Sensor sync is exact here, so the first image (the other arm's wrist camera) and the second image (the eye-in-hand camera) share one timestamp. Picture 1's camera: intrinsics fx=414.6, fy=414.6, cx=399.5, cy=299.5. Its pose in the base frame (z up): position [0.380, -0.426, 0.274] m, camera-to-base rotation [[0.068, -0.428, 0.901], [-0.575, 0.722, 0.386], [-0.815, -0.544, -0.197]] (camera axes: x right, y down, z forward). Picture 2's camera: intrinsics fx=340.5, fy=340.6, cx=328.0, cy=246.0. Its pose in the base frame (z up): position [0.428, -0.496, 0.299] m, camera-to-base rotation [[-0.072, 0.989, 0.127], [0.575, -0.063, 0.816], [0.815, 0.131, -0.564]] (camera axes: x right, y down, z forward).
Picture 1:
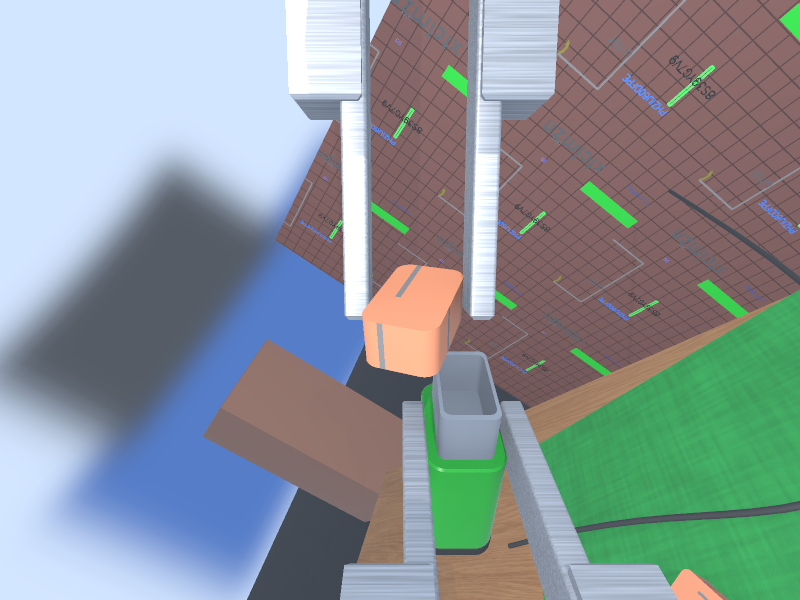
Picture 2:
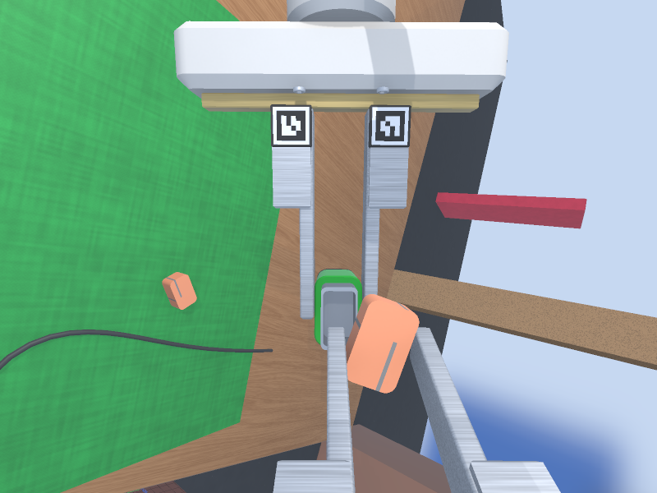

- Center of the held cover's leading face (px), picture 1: (416, 337)
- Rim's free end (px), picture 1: (465, 382)
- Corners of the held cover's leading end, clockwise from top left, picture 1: (402, 303), (464, 313), (435, 381), (361, 365)
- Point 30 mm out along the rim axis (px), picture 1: (475, 292)
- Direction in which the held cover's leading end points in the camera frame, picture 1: [0.04, 0.85, 0.52]
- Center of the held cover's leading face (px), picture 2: (375, 335)
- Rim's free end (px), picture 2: (339, 318)
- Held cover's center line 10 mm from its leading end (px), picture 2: (380, 343)
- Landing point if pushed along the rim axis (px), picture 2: (371, 327)
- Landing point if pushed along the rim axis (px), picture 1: (415, 373)

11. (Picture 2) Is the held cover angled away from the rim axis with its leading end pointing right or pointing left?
Left

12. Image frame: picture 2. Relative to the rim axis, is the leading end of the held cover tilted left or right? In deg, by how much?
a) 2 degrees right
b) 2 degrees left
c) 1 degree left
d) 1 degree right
b

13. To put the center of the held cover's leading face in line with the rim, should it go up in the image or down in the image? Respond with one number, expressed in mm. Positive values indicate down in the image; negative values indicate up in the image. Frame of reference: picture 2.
-3.8

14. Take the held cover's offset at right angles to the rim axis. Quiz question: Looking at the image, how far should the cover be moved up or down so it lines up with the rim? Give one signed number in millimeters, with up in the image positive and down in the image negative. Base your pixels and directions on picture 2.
+3.8 mm

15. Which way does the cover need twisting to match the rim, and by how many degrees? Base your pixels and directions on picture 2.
Counterclockwise, 20°

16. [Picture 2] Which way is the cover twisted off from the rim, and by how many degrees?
Clockwise, 20°

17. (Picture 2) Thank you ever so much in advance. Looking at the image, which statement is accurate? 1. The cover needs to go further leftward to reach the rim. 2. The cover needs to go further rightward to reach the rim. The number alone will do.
1

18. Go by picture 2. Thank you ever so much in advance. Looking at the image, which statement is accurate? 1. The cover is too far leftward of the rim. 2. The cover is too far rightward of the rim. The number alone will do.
2

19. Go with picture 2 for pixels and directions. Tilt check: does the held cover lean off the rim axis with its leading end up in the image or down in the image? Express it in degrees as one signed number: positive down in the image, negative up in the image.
-1

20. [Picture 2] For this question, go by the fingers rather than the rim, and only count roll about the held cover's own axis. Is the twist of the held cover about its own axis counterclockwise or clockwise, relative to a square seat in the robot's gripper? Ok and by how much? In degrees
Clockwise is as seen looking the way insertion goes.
Clockwise, 20 degrees
